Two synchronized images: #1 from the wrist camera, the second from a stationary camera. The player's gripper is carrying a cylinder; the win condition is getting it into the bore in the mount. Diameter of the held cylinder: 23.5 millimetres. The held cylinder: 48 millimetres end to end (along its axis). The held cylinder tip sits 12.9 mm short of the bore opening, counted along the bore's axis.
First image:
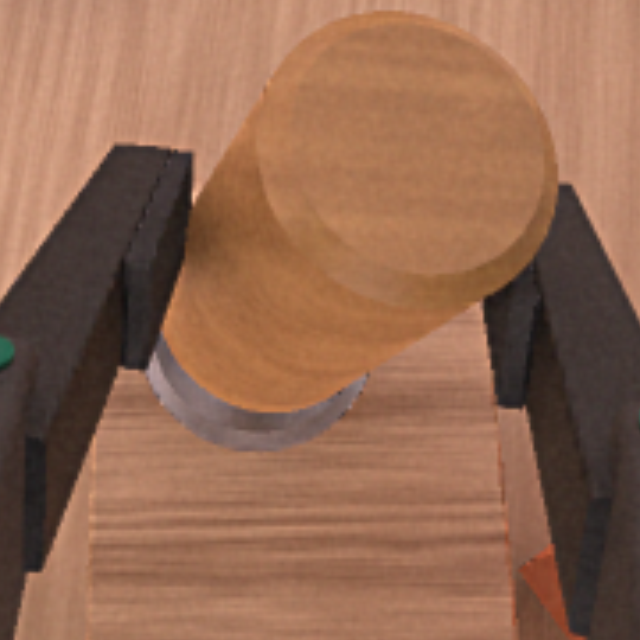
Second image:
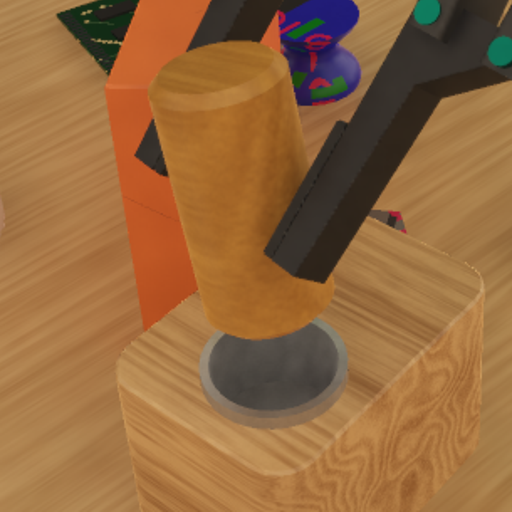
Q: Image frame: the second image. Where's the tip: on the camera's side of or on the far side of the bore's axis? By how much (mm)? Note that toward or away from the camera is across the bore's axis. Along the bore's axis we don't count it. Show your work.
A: The second image: tip at (271, 306), bore at (273, 361)
The first image: tip at (263, 303), bore at (257, 326)
Let g be the gap along the axis, d the offset away from the second image's camera, and s the offset to the right in the second image
s ≈ 0.6 mm
In the second image it looks 9.6 mm out along the axis: 0.7 g + 0.71 d = 9.6
In the first image it looks 2.5 mm out along the axis: 0.26 g - 0.58 d - 0.77 s = 2.5
Solving: g = 13.0 mm, d = 0.7 mm
So: far side, 0.7 mm

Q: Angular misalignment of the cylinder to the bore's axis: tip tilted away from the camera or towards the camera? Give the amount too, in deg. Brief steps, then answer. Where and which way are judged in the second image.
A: If it were straight, the cylinder would be seen about 47° from end-on
It's seen about 57° from end-on
Its tail end leans 57 - 47 = 10° away from the camera, so its tip points towards the camera
So: towards, 10°

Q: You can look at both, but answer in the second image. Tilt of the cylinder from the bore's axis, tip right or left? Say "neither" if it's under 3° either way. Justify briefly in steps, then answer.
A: Tip at (271, 306)
30 mm back along its center line: (237, 159)
If it were straight, that would be at (259, 173)
The difference has a component of 21.4 px left
At about 6.0 px/mm, that's 21.4 / 6.0 = 3.6 mm
Its tail end leans asin(3.6 / 30) = 7° that way, so its tip points right
So: right

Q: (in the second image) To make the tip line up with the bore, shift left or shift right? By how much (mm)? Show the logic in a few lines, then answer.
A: Tip at (271, 306), bore at (273, 361)
Gap along the axis ≈ 12.9 mm
Pushed straight in, it lands at (276, 357)
Its miss has a component of 3.0 px right
Scale that way ≈ 5.47 px/mm
Offset = 3.0 / 5.47 = 0.5 mm
So: left, 0.5 mm

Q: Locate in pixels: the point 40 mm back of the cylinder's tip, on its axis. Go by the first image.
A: (386, 178)

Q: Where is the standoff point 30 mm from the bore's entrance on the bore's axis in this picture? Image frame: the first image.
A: (268, 241)

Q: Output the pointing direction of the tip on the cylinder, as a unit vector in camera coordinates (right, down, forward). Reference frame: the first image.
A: [-0.22, 0.35, 0.91]

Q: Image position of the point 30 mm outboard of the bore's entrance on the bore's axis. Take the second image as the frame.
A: (261, 236)

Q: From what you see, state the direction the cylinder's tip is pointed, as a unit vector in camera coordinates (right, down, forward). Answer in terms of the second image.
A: [0.19, 0.88, 0.43]

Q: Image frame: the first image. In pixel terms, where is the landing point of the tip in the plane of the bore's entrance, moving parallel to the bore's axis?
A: (259, 334)

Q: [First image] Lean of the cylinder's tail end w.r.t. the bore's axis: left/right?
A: right

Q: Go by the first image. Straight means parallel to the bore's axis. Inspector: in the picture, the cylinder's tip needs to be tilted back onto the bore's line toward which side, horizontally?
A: Right

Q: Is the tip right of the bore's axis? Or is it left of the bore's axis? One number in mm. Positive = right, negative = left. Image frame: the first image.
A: +0.4

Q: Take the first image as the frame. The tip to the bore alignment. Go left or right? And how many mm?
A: left, 0.4 mm
